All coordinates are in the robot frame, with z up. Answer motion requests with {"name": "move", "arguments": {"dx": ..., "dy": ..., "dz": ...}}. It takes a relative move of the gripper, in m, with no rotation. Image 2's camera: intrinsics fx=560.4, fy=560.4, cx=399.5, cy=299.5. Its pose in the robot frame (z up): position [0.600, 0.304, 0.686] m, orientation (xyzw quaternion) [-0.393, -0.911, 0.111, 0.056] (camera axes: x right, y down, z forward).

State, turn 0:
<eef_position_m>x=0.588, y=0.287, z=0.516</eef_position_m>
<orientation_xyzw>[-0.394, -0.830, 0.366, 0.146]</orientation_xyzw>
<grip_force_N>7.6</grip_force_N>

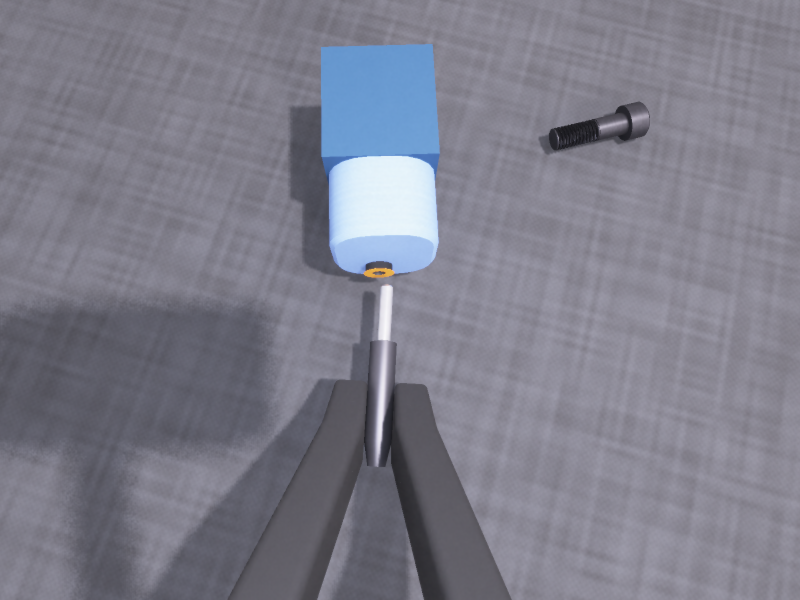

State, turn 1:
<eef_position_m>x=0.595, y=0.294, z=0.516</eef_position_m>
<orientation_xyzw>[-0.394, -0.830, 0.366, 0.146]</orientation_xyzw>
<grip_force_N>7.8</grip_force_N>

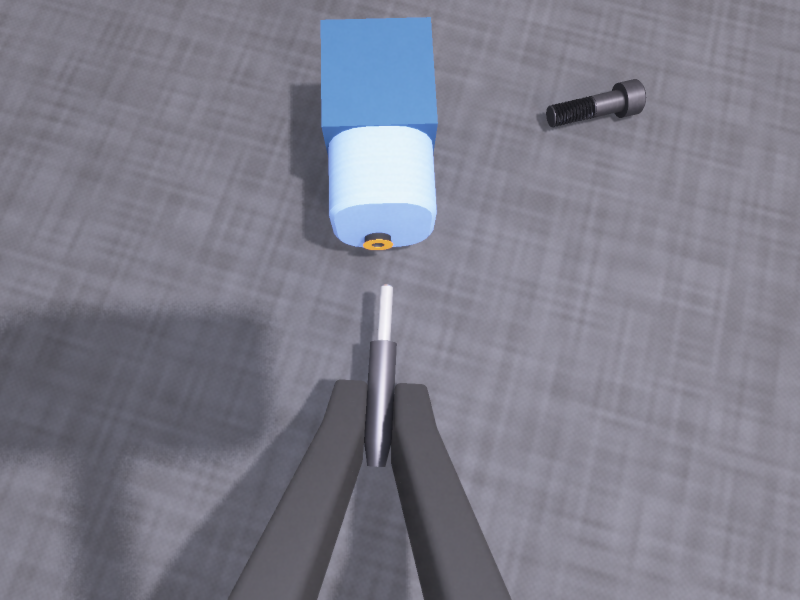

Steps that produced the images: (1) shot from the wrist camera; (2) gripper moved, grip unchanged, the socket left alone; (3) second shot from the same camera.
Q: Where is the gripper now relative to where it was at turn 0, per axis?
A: x=0.007, y=0.007, z=0.000
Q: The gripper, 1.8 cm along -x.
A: {"name": "move", "arguments": {"dx": -0.018, "dy": 0.000, "dz": 0.000}}
